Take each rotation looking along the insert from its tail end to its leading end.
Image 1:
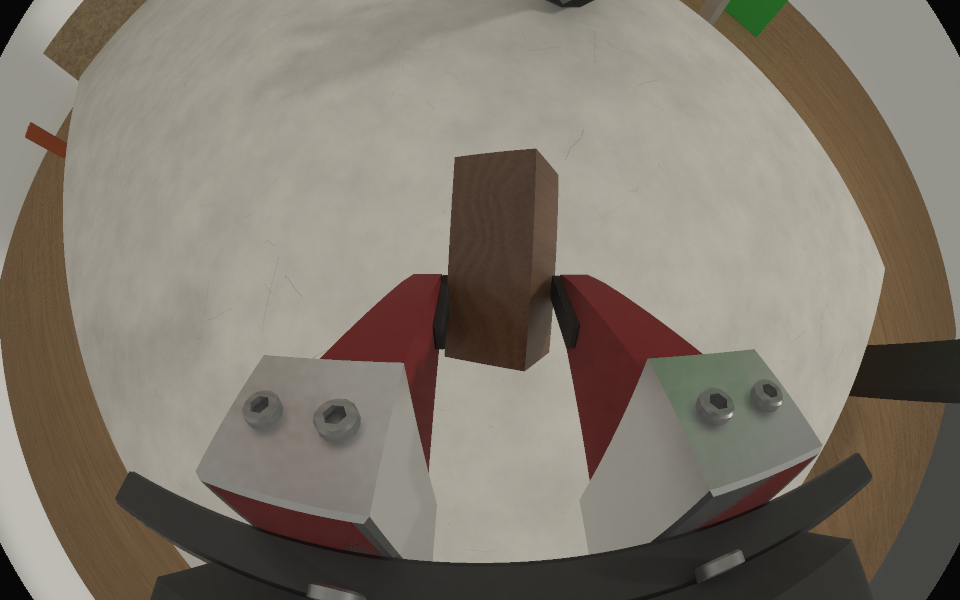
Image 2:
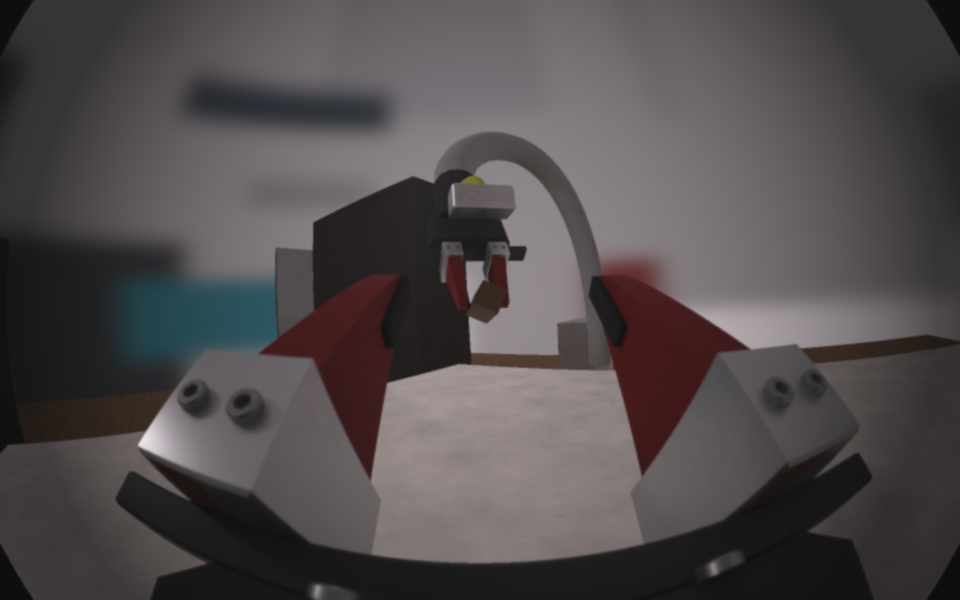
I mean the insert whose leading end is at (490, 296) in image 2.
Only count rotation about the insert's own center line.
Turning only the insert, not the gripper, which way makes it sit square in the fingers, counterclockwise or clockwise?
clockwise
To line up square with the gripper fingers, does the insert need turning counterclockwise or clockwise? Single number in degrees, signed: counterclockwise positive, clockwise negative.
-27
